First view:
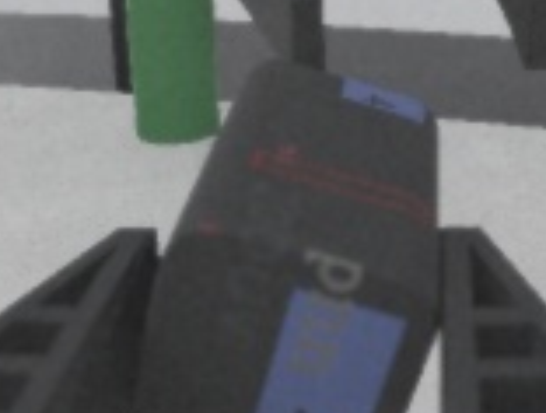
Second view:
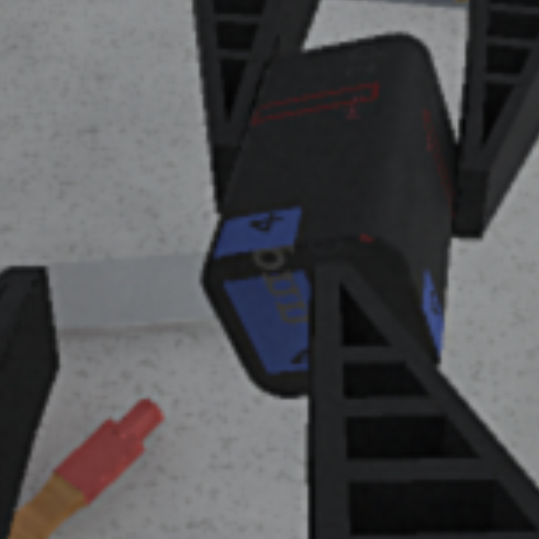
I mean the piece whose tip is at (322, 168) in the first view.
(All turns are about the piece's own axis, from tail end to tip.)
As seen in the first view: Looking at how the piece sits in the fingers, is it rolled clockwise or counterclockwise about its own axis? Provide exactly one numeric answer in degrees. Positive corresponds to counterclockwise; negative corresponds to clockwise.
-19
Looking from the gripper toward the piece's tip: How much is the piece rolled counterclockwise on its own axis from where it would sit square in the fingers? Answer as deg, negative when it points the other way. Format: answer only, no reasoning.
-19
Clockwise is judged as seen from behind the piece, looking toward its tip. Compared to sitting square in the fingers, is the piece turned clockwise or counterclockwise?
clockwise
